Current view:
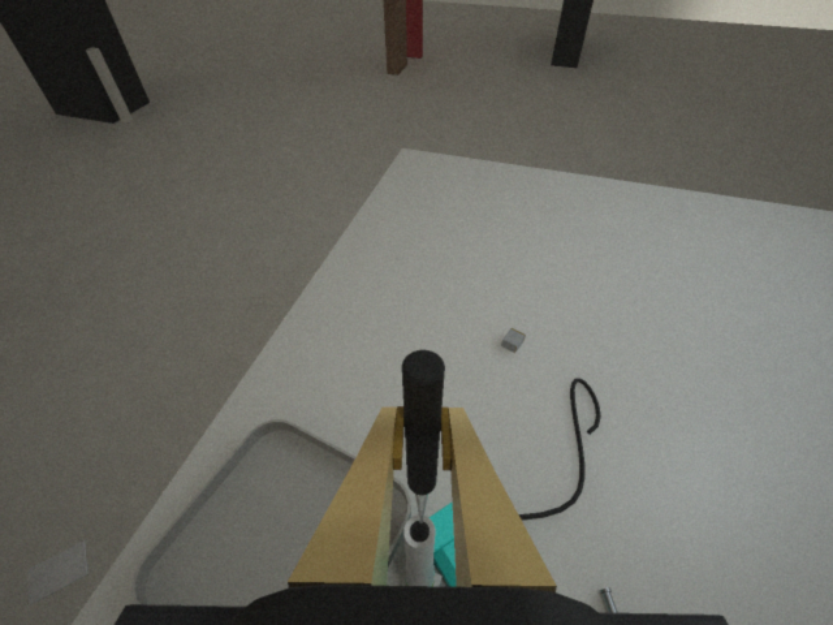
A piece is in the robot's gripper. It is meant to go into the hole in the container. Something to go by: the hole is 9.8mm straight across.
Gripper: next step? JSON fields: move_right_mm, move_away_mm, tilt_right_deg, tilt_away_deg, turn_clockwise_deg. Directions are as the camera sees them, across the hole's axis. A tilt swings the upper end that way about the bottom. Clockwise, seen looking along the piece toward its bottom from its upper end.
{"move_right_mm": -0.8, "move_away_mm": -0.4, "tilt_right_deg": 0, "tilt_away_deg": 0, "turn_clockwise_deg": 0}

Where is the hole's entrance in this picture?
(419, 531)

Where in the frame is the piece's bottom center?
(421, 521)

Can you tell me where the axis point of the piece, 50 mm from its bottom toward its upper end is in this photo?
(421, 478)

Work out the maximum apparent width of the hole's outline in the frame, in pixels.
22 px

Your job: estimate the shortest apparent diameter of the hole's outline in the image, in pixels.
20 px

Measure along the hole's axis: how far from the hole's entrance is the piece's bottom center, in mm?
12.2 mm

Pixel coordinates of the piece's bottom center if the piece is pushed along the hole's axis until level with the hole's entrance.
(421, 530)

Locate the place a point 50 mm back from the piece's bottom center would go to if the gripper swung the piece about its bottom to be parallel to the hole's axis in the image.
(421, 477)

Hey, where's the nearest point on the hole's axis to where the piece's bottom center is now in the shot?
(419, 522)
